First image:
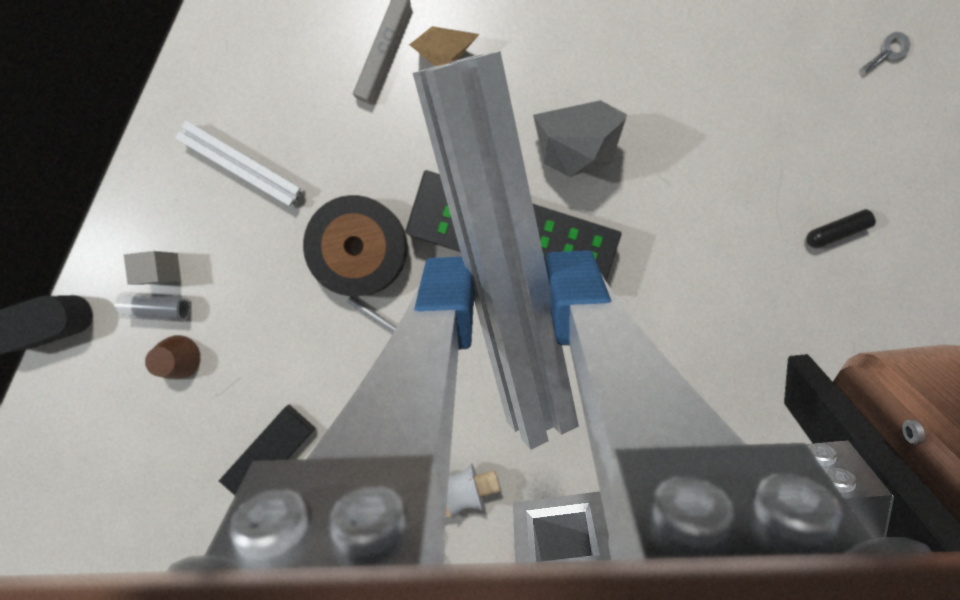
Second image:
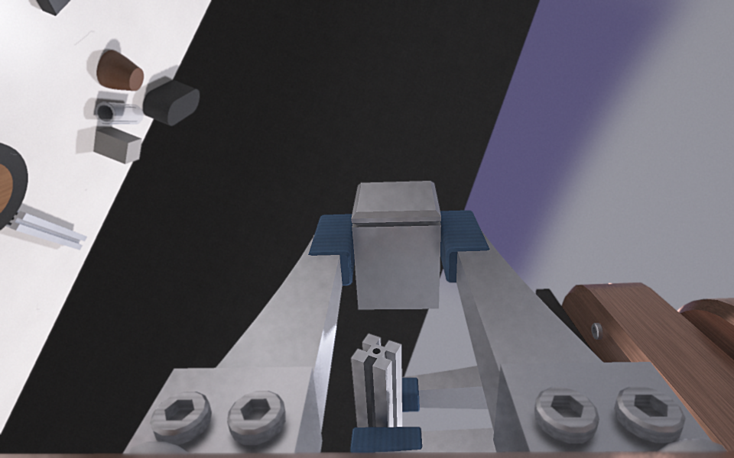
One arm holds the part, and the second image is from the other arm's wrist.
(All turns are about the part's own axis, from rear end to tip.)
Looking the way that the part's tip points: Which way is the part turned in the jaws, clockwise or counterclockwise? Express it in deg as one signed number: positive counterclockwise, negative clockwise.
24
